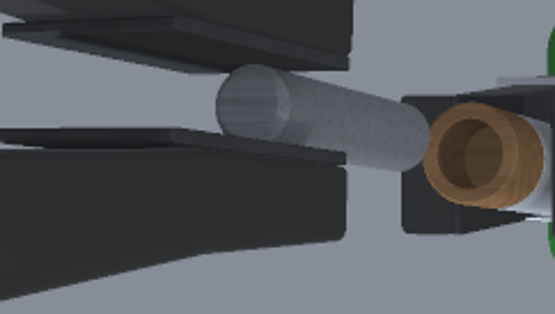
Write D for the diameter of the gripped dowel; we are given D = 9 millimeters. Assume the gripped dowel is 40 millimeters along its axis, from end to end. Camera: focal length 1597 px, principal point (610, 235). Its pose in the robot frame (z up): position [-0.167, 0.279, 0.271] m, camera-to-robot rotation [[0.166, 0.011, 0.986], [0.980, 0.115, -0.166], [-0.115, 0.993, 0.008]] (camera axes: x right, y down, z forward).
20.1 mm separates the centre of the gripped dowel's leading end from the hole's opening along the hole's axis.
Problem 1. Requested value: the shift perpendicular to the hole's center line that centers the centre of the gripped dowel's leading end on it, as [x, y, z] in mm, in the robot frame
[-0.2, 1.6, 0.2]
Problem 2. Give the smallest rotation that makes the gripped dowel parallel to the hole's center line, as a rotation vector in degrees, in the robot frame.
[0, 0, 0]
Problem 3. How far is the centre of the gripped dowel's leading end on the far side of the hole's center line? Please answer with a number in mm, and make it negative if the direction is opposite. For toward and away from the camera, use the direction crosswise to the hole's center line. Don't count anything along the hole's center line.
2
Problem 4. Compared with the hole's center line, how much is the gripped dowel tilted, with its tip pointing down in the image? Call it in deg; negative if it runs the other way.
0.0
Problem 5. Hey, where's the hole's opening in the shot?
(468, 153)
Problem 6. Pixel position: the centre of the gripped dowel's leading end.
(400, 138)
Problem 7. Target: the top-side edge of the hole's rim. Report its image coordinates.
(476, 119)
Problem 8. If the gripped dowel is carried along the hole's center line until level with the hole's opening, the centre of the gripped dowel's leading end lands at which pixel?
(458, 150)
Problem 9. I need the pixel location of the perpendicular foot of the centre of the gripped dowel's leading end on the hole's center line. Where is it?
(411, 141)
